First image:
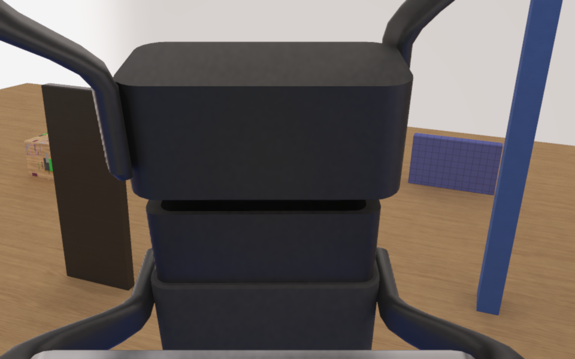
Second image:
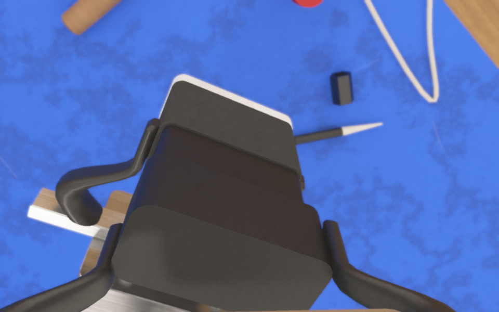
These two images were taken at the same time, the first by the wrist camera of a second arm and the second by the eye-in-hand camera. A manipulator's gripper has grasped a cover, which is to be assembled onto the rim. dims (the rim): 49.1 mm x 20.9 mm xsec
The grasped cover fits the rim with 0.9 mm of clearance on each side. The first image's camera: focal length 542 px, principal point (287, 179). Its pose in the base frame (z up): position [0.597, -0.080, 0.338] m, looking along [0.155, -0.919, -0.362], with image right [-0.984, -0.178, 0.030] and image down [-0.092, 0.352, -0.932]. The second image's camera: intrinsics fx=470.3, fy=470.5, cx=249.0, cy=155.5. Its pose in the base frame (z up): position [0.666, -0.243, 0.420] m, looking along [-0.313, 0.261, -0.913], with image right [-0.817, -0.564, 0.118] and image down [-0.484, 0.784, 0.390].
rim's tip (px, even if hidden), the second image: (222, 205)
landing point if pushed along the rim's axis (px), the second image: (225, 204)
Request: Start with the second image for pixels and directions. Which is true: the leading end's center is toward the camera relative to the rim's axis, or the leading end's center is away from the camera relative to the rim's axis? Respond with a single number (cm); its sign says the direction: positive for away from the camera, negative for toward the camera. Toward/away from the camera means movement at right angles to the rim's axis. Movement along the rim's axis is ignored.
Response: -0.03
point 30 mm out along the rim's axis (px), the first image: (261, 54)
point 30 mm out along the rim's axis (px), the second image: (219, 276)
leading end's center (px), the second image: (225, 213)
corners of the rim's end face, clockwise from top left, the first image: (162, 164), (369, 164), (383, 214), (142, 214)
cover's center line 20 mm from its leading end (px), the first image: (265, 80)
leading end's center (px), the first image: (267, 167)
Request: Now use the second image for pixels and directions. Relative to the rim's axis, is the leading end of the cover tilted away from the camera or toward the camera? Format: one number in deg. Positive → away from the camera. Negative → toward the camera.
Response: 0
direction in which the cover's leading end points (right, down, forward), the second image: [-0.02, -0.52, 0.86]
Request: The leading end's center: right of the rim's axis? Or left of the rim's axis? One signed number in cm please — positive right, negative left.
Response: 0.08
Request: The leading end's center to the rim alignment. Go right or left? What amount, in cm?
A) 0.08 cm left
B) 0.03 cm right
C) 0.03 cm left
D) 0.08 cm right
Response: A
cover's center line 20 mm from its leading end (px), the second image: (223, 260)
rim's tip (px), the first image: (264, 187)
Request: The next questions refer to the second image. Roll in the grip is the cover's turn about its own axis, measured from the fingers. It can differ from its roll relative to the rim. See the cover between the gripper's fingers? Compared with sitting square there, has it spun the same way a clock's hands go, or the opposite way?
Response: It has spun the same way as a clock's hands, by 25°.
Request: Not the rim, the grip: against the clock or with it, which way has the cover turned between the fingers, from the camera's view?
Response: with
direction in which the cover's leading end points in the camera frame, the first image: [0.00, 0.86, 0.51]
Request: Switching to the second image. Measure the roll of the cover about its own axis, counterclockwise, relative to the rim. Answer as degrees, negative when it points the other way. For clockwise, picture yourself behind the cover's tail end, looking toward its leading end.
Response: 0
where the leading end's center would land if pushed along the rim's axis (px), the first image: (267, 186)
